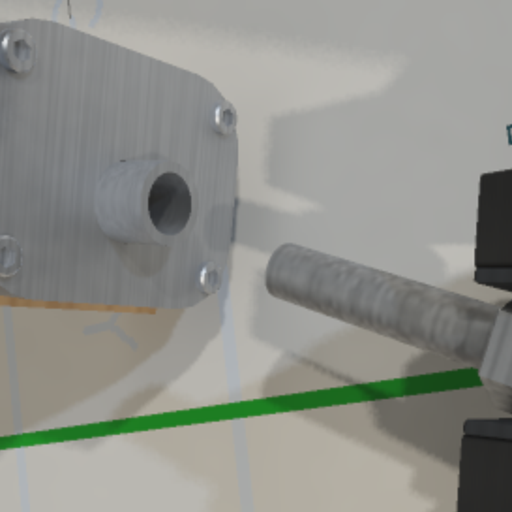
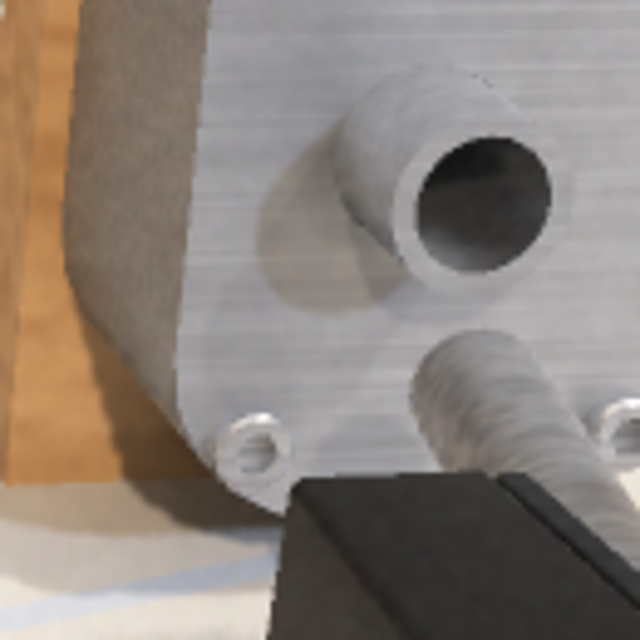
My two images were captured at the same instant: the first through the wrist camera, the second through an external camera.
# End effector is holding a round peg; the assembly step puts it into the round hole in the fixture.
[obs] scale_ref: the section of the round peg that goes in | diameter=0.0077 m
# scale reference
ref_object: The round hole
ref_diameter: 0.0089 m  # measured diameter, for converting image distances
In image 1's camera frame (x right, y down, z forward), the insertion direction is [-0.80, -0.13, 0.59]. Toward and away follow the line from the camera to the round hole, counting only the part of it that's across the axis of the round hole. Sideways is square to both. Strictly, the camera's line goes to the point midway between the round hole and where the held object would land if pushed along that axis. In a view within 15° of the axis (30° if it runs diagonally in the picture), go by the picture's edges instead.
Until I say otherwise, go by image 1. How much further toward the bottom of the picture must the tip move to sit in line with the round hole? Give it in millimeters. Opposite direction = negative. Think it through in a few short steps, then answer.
Tip at [283, 270], round hole at [170, 204]
Gap along the axis ≈ 18.2 mm
Pushed straight in, it lands at [185, 262]
Its miss has a component of 57.0 px toward the bottom of the picture
Scale that way ≈ 7.0 px/mm
Offset = 57.0 / 7.0 = 8.1 mm
Answer: -8.1
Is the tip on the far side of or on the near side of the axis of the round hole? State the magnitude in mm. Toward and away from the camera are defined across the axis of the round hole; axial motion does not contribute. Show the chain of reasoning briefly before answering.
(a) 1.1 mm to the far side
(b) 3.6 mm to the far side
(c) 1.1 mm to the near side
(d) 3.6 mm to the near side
Image 1: tip at [283, 270], round hole at [170, 204]
Image 2: tip at [477, 392], round hole at [483, 205]
Let g be the gap along the axis, d the offset away from image 1's camera, and s the offset downward in image 1
s ≈ 8.1 mm
In image 1 it looks 15.4 mm out along the axis: 0.72 g + 0.69 d - 0.03 s = 15.4
In image 2 it looks 8.1 mm across the axis (down is positive): 0.74 d + 0.67 s = 8.1
Solving: g = 18.3 mm, d = 3.6 mm
Answer: b
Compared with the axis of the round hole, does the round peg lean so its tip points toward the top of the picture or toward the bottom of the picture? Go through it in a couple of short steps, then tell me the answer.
Tip at [283, 270]
30 mm back along its center line: [477, 334]
If it were straight, that would be at [489, 287]
The difference has a component of 46.9 px toward the bottom of the picture
At about 8.62 px/mm, that's 46.9 / 8.62 = 5.4 mm
Its tail end leans asin(5.4 / 30) = 10° that way, so its tip points toward the top of the picture
Answer: up
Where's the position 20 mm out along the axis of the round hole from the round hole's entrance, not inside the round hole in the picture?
[282, 208]
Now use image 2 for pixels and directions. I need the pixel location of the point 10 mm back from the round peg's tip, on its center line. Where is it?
[521, 464]
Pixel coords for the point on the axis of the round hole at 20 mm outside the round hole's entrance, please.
[630, 331]
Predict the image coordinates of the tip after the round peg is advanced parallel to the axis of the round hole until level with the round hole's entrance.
[355, 272]
